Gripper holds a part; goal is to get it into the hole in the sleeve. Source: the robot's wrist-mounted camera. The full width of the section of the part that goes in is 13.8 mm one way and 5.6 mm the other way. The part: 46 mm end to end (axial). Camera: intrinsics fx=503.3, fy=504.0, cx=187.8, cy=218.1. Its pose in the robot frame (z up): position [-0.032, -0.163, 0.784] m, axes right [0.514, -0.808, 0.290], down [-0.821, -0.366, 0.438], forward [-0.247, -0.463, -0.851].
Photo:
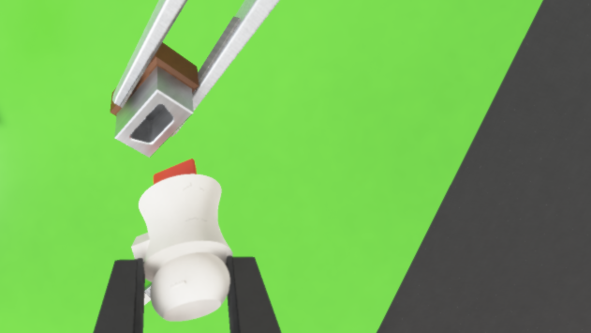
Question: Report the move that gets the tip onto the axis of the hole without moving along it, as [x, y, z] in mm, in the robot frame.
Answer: [7.4, 13.8, 3.6]
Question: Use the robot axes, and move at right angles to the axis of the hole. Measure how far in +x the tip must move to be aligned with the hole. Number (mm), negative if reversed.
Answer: +7
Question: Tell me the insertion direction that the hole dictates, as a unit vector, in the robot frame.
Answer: [0.43, 0.00, -0.90]
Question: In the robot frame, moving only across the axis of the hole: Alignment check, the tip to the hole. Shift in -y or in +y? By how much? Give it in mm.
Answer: 14 mm +y
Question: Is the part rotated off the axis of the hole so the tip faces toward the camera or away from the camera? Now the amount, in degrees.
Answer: 4 degrees toward
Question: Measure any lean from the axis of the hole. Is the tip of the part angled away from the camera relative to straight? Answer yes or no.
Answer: no
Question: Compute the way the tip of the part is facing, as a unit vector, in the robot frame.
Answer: [0.46, 0.09, -0.89]
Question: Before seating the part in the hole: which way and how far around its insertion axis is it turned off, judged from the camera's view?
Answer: clockwise 24°
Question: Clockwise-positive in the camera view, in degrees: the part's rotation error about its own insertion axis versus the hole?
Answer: 24°
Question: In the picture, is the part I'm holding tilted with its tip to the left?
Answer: Yes
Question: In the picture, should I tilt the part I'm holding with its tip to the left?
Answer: No
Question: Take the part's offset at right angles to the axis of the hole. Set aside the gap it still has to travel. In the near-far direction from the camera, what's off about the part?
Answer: It's too far from the camera.
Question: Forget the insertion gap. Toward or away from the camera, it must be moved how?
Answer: Toward the camera
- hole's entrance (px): [153, 126]
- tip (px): [176, 171]
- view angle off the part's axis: 48 degrees
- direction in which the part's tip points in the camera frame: [-0.09, -0.80, 0.60]
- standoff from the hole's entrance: 3 mm
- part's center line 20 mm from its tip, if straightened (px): [178, 222]
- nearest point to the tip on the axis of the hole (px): [153, 133]
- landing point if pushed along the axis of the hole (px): [176, 165]
